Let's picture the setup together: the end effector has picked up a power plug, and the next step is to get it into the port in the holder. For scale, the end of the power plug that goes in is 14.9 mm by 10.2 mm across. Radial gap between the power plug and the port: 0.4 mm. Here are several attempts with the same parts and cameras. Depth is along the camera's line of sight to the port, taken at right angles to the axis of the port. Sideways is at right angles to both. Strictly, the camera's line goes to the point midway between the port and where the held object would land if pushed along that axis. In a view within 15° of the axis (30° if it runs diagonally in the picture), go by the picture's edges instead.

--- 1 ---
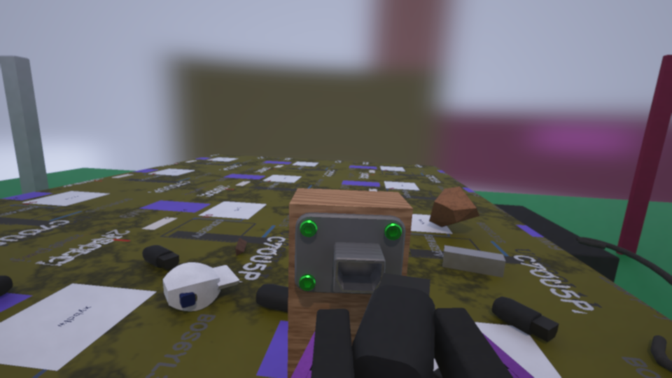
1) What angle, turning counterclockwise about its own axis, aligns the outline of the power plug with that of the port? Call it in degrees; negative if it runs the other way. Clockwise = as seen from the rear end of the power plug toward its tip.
-3
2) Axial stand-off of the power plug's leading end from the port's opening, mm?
10 mm

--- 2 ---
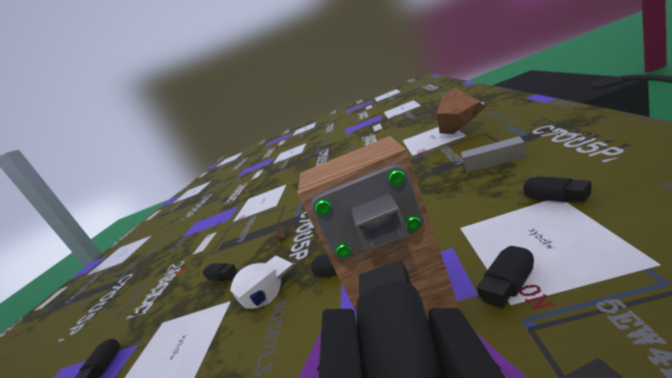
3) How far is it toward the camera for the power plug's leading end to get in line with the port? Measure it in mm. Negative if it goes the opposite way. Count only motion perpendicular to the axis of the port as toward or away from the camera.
3
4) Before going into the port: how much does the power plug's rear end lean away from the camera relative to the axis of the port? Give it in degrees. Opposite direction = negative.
0
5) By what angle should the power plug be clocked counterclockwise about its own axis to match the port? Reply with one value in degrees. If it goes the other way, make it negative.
-4
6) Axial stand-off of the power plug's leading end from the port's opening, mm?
24 mm

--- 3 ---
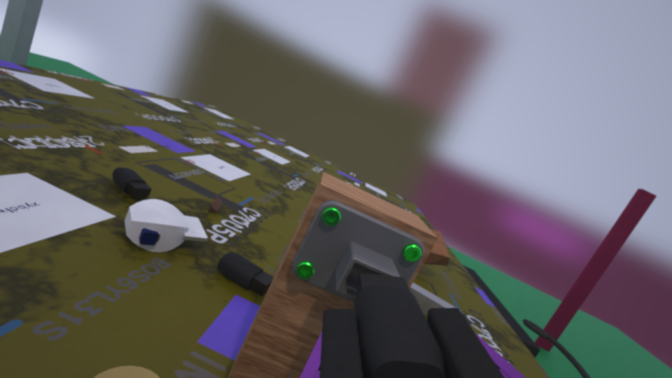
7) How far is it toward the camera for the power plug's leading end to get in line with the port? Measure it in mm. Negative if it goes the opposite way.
1
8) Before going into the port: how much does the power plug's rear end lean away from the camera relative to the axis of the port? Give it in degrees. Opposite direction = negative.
1
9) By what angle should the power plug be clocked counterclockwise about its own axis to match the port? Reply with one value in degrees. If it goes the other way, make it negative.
-18
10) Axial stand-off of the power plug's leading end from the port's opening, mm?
1 mm

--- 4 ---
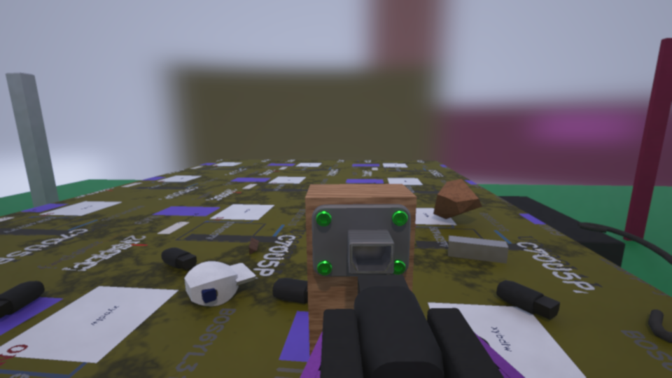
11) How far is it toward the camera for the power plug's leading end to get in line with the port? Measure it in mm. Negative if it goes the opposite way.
0
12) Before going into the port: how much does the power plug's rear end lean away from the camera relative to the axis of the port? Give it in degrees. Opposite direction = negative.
0
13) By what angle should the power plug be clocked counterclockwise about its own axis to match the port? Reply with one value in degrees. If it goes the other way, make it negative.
0
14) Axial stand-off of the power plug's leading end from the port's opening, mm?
24 mm

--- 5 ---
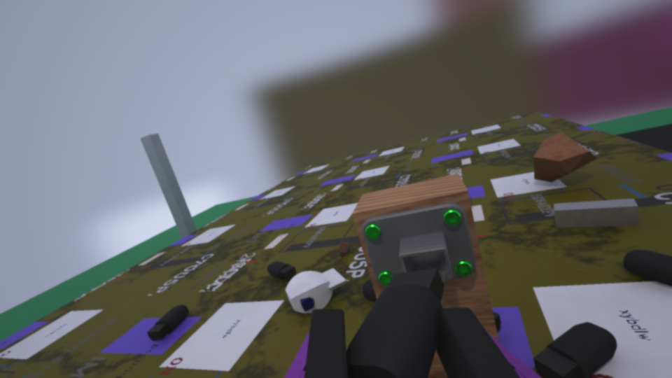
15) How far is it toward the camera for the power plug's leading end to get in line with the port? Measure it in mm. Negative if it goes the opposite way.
-6
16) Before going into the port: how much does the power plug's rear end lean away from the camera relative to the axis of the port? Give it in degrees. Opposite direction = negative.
3
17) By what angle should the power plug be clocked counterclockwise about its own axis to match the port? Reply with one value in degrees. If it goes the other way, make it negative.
-9
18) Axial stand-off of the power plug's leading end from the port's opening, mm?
22 mm

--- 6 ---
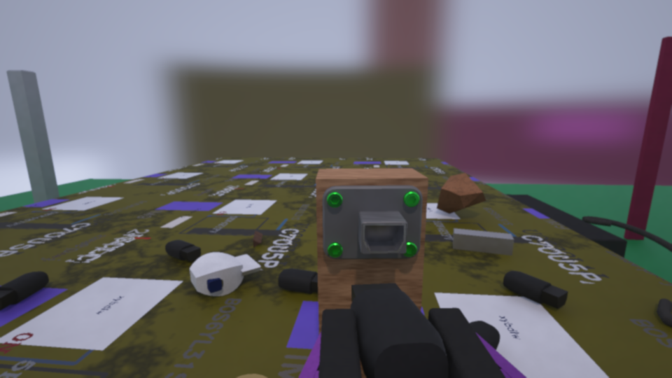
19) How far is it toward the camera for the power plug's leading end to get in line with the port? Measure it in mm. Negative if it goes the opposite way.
9
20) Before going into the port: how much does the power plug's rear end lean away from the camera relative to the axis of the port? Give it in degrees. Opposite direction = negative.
-8
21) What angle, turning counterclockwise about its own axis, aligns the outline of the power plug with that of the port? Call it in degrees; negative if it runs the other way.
0
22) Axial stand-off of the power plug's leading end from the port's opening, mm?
24 mm

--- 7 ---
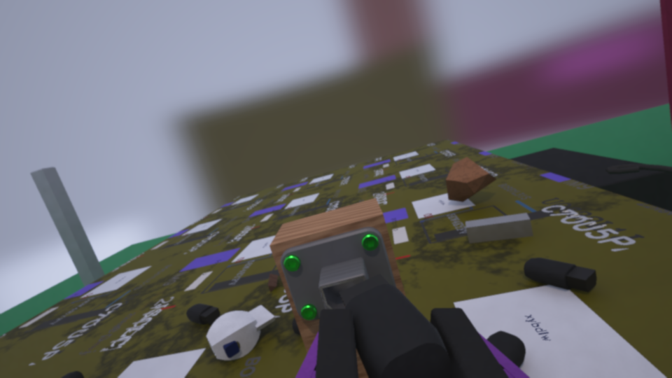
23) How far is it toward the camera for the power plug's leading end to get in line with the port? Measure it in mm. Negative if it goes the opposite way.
-7
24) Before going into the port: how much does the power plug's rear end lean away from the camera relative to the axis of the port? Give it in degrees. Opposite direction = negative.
-5
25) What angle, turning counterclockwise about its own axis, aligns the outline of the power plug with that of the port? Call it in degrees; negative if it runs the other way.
-4
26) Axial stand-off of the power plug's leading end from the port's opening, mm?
12 mm

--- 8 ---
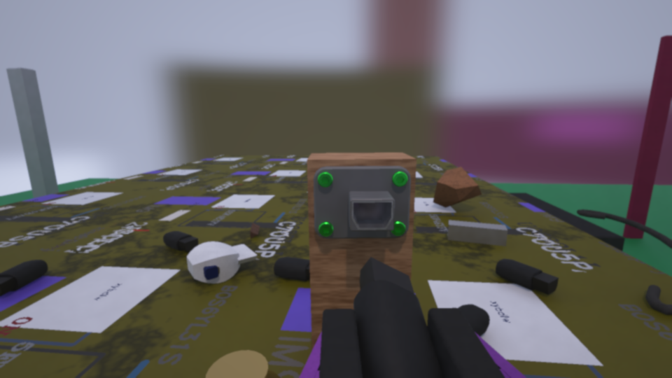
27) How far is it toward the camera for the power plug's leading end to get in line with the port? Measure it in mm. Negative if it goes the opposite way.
11
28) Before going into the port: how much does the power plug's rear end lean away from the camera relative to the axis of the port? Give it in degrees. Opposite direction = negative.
12
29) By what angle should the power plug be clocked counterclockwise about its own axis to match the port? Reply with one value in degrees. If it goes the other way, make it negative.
31
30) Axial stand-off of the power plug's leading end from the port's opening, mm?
31 mm
